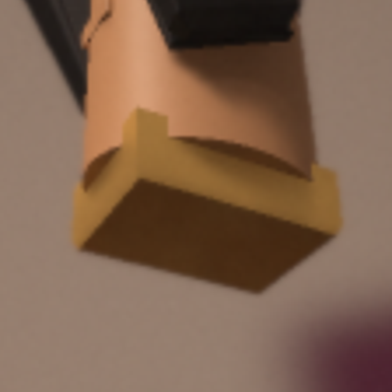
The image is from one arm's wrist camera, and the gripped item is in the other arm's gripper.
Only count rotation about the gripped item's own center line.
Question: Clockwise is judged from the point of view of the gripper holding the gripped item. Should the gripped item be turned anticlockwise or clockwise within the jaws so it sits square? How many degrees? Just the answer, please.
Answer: clockwise, 12°
